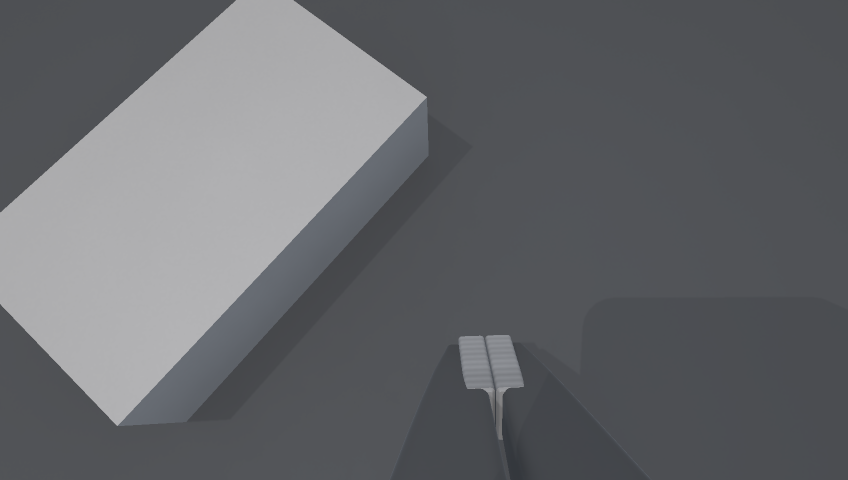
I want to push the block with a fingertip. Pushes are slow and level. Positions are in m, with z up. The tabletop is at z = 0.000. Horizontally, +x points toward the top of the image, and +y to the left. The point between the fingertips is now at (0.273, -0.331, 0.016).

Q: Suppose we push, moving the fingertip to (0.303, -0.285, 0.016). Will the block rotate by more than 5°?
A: No
